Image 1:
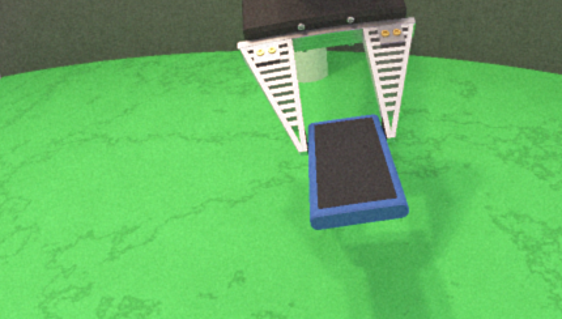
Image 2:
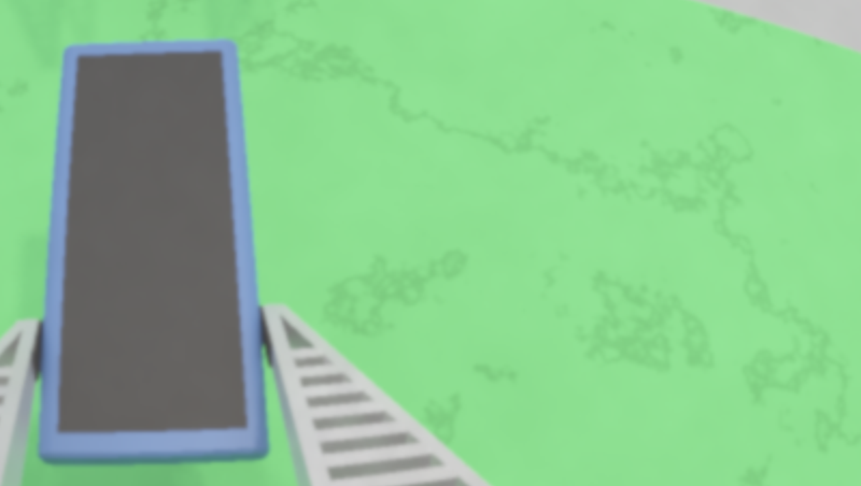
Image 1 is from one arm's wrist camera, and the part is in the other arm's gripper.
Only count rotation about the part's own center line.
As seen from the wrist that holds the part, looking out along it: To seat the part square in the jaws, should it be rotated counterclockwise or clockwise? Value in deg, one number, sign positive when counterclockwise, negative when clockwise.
0.0
